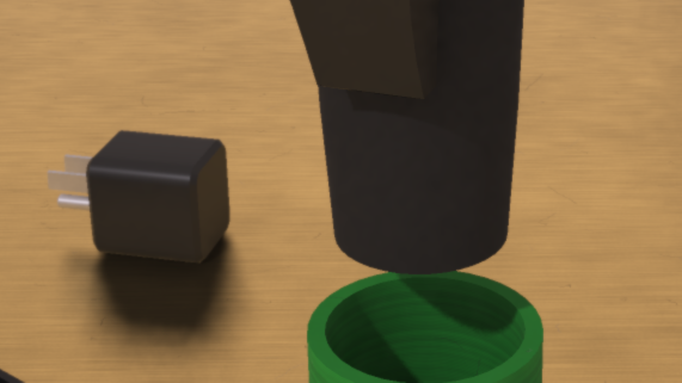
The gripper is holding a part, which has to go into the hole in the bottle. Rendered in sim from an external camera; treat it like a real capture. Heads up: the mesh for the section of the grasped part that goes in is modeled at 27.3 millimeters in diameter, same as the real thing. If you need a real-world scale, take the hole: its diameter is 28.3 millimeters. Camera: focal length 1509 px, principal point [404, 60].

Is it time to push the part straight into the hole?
Not yet. Shift the part 0.006 m toward the camera. Then push it straight in.
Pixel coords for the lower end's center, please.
[420, 231]
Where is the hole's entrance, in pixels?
[424, 327]
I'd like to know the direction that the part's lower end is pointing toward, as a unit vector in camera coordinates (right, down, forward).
[0.02, 0.93, 0.37]
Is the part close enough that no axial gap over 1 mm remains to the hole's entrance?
no
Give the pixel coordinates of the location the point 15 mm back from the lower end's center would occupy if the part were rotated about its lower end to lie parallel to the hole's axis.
[419, 135]
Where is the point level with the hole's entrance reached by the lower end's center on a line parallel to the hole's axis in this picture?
[421, 303]
